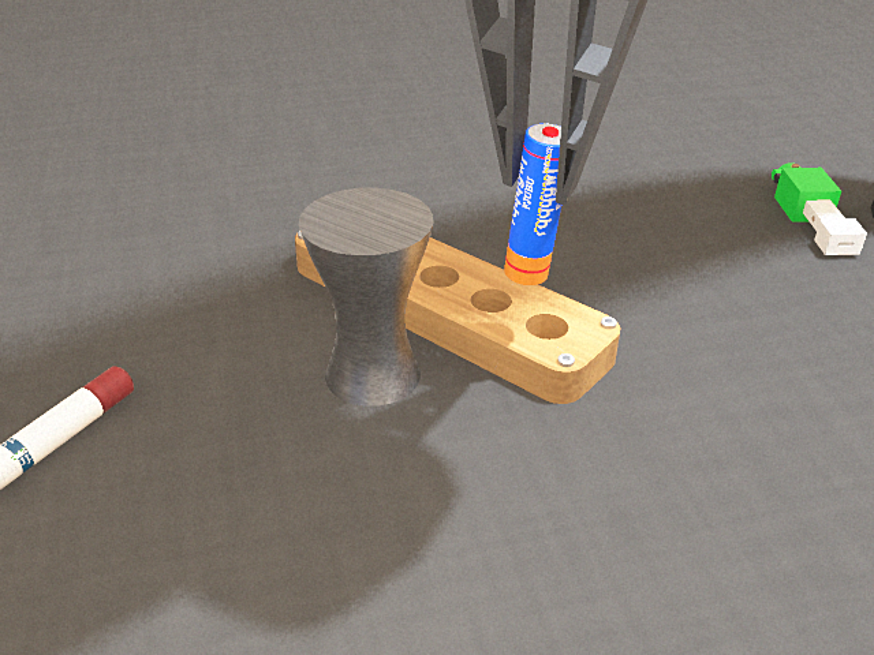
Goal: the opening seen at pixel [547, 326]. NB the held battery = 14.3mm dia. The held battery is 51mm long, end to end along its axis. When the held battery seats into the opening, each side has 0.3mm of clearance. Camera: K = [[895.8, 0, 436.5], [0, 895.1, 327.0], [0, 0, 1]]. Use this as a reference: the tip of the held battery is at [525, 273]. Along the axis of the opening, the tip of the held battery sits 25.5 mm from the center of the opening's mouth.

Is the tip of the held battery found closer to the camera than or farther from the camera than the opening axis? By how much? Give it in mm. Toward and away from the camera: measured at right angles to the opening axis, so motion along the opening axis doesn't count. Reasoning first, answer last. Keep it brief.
Tip at [525, 273], opening at [547, 326]
Gap along the axis ≈ 25.5 mm
Pushed straight in, it lands at [520, 335]
Its miss has a component of 11.5 px closer to the camera
Scale that way ≈ 1.73 px/mm
Offset = 11.5 / 1.73 = 6.6 mm
Answer: closer, 6.6 mm
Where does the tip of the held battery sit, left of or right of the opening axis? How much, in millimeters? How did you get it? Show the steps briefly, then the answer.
Tip at [525, 273], opening at [547, 326]
Gap along the axis ≈ 25.5 mm
Pushed straight in, it lands at [520, 335]
Its miss has a component of 25.4 px left
Scale that way ≈ 2.91 px/mm
Offset = 25.4 / 2.91 = 8.7 mm
Answer: left, 8.7 mm
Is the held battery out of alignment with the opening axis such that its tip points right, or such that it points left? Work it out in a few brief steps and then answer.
Tip at [525, 273]
50 mm back along its center line: [550, 133]
If it were straight, that would be at [537, 130]
The difference has a component of 13.1 px right
At about 3.45 px/mm, that's 13.1 / 3.45 = 3.8 mm
Its tail end leans asin(3.8 / 50) = 4° that way, so its tip points left
Answer: left
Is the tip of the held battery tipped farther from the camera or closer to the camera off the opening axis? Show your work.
If it were straight, the held battery would be seen about 57° from end-on
It's seen about 55° from end-on
Its tail end leans 57 - 55 = 2° closer to the camera, so its tip points farther from the camera
Answer: farther
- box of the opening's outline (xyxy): [525, 313, 568, 339]
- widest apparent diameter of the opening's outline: 43 px
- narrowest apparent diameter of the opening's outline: 25 px
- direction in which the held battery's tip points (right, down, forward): [-0.08, 0.77, 0.63]
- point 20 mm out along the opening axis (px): [552, 278]
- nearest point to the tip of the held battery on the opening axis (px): [553, 264]
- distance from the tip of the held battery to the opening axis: 11.0 mm
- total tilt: 5°
